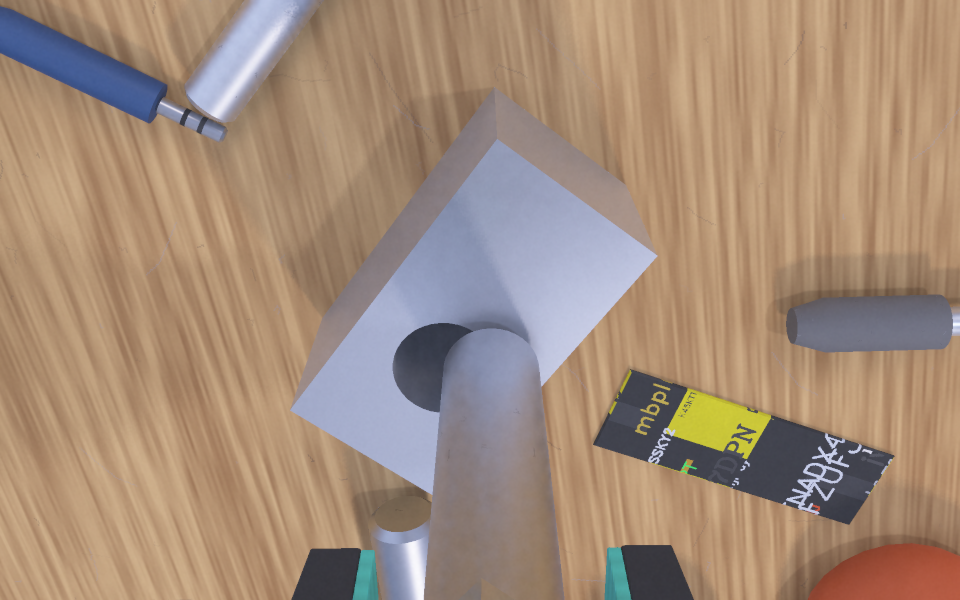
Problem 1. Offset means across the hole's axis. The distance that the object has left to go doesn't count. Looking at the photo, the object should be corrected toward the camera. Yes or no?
No
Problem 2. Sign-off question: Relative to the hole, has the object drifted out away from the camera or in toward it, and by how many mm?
In toward the camera, 1.6 mm
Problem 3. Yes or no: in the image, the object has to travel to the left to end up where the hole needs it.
Yes
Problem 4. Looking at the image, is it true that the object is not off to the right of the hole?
No
